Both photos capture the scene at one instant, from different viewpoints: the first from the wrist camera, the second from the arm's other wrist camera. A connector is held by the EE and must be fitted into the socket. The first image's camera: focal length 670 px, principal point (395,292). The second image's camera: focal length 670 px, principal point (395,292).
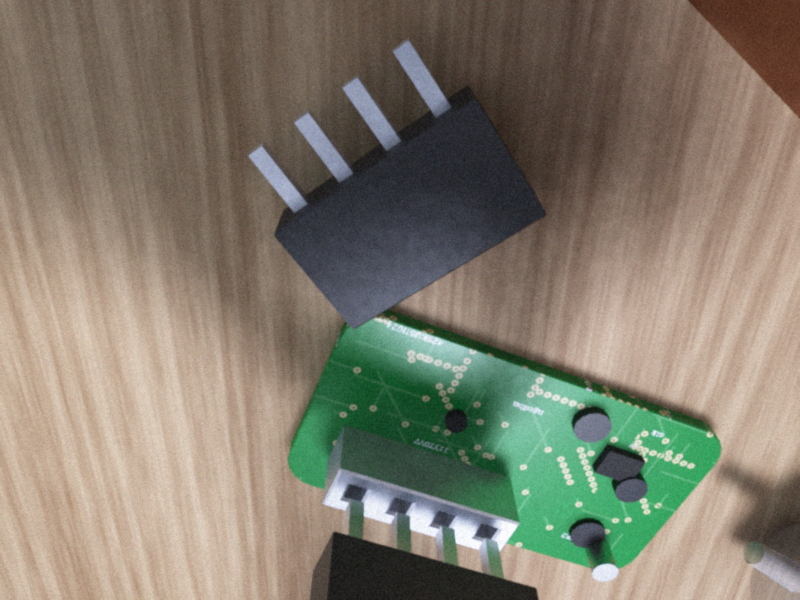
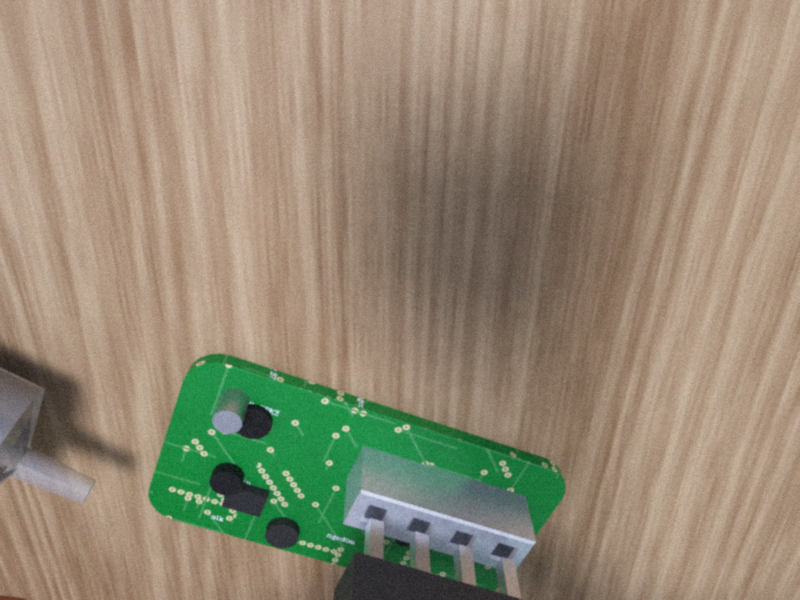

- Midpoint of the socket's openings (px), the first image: (422,515)
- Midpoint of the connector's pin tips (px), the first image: (423,525)
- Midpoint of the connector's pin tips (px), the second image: (441,544)
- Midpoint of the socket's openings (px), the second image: (440,534)
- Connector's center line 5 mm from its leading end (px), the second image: (442,569)
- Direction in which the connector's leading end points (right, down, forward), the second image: [0.01, -0.48, 0.88]
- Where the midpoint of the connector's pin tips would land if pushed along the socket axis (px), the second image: (440,534)
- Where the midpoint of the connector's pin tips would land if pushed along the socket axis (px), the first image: (422,515)
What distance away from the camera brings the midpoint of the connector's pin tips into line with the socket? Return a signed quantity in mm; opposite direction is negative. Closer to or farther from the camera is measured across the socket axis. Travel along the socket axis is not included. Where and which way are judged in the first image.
0
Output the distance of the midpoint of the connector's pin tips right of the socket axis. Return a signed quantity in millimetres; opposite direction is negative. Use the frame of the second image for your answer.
0
